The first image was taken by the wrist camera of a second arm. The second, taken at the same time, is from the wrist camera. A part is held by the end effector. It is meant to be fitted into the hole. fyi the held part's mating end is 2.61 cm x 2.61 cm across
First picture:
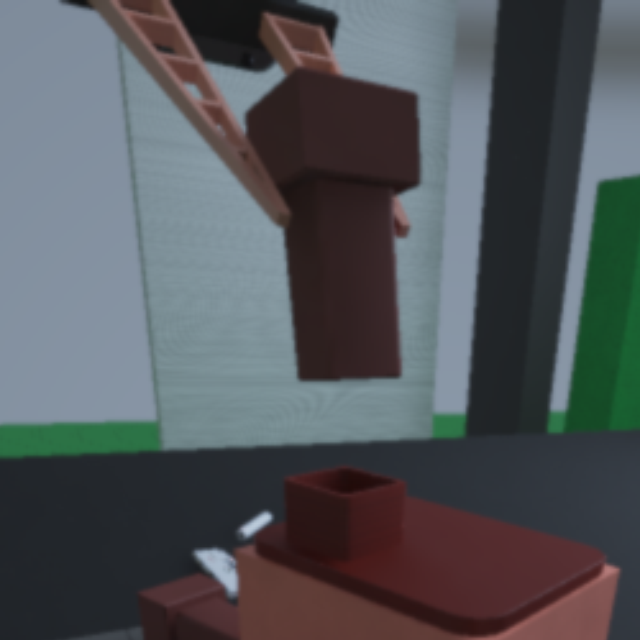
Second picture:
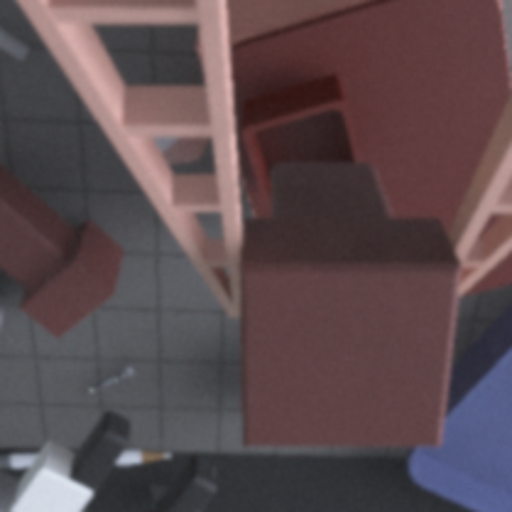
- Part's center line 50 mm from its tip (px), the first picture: [336, 201]
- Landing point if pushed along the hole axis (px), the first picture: [348, 478]
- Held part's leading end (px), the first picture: [349, 380]
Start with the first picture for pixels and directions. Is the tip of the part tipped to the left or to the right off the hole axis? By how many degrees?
Right, 5°
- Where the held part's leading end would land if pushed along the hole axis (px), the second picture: [313, 159]
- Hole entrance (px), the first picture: [345, 480]
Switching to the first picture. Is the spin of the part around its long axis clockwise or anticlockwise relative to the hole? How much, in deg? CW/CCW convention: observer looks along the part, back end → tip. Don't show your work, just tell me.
Clockwise, 17°
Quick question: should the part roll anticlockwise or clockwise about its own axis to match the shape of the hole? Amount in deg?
Anticlockwise, 17°
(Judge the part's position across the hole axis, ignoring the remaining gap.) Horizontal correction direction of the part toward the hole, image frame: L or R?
L
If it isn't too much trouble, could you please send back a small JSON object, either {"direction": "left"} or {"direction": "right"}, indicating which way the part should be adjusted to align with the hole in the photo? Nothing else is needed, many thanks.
{"direction": "left"}
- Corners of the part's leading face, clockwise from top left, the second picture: [274, 165], [373, 165], [367, 257], [274, 257]
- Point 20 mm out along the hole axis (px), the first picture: [345, 419]
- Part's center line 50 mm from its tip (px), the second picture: [336, 299]
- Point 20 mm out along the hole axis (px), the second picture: [311, 195]
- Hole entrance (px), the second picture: [306, 163]
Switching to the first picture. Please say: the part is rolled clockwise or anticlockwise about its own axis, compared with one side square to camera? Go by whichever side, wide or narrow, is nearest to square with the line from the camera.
Anticlockwise
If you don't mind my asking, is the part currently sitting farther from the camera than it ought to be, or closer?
farther
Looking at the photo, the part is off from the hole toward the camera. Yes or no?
No
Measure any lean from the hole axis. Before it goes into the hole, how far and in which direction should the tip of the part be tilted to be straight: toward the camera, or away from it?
6° away from the camera
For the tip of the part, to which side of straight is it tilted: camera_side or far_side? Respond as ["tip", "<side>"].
["tip", "camera_side"]
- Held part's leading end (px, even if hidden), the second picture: [322, 212]
